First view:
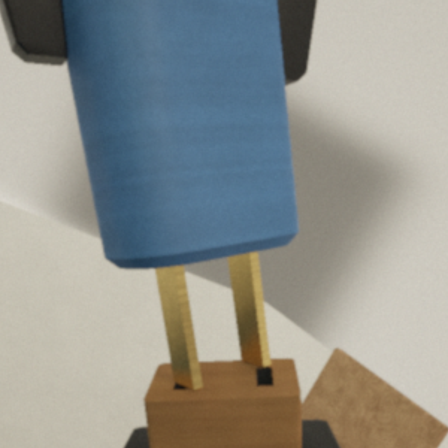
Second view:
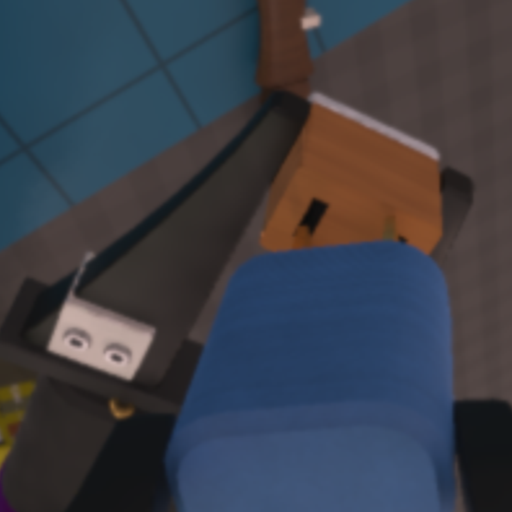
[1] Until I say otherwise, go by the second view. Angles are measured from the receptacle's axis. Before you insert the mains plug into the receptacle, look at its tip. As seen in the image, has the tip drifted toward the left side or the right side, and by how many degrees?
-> The right side, 2 degrees
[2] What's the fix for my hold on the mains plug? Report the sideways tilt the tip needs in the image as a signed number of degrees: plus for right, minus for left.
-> -2°
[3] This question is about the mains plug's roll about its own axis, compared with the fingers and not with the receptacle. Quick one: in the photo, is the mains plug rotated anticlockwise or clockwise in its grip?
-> It's rotated anticlockwise in its grip.
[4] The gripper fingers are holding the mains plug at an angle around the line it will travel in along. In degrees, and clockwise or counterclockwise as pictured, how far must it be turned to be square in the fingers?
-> 7 degrees, clockwise
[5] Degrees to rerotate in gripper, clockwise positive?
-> +7°
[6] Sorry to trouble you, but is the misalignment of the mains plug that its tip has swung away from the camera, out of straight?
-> Yes
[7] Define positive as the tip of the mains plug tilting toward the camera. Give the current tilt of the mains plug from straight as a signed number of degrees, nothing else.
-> -7
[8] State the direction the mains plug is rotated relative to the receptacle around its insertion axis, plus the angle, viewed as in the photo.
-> counterclockwise, 36°
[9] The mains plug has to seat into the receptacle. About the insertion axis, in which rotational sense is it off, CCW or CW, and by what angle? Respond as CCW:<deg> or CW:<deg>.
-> CCW:36
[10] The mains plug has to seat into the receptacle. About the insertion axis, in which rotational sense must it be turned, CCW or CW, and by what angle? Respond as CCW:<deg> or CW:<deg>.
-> CW:36
